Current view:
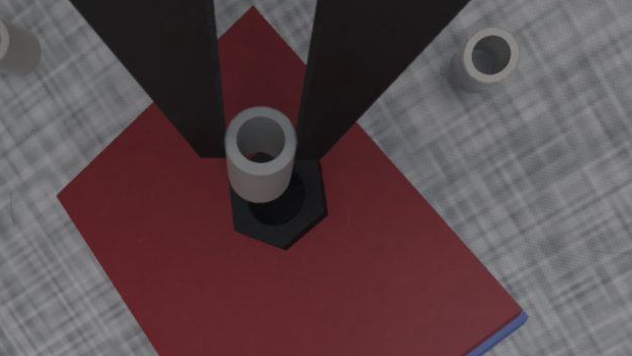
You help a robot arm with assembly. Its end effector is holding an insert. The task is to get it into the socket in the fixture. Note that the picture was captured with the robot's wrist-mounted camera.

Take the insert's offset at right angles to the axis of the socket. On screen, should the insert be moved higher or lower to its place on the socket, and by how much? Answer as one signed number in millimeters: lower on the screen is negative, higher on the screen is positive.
-3.4 mm
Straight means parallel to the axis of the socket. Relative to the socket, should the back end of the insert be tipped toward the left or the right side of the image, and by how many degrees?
Toward the left side, 21.2 degrees
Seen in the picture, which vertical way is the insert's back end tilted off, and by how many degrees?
Up, 1.9°
